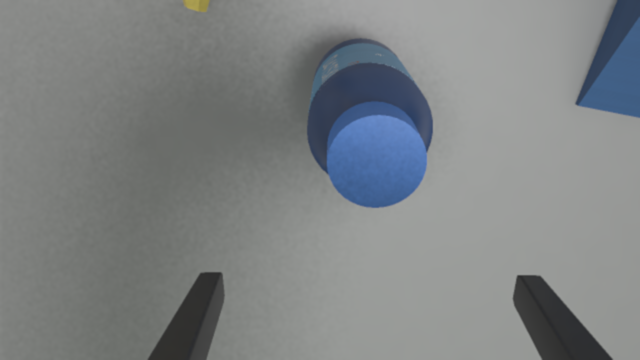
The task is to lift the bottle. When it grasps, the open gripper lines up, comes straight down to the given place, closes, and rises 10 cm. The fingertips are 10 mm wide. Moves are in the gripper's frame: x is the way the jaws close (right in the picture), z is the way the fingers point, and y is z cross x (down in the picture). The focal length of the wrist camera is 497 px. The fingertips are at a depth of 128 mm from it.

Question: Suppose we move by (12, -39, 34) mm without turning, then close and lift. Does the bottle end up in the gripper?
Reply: No.

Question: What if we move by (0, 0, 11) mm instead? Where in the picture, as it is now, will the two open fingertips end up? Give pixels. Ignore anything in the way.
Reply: (231, 261) and (501, 263)

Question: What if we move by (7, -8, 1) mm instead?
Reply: (249, 255) and (545, 257)

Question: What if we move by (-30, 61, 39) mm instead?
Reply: (178, 355) and (374, 357)

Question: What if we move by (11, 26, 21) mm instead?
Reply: (276, 313) and (513, 316)

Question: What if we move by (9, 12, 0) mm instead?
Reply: (260, 322) and (540, 326)

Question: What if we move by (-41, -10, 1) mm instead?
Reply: (59, 249) and (354, 251)
